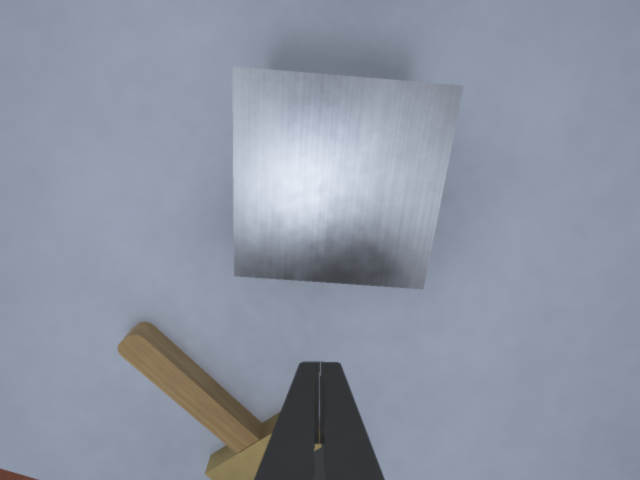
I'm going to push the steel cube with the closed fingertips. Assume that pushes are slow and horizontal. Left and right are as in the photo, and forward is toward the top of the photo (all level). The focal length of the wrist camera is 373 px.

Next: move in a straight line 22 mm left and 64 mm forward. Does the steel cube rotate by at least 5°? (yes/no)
yes

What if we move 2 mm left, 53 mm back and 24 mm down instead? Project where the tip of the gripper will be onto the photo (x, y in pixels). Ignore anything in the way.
(317, 418)

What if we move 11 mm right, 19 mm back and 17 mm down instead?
(344, 373)

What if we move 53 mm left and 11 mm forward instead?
(181, 342)

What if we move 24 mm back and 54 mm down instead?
(320, 335)

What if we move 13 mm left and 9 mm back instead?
(287, 384)

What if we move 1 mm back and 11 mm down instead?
(320, 350)
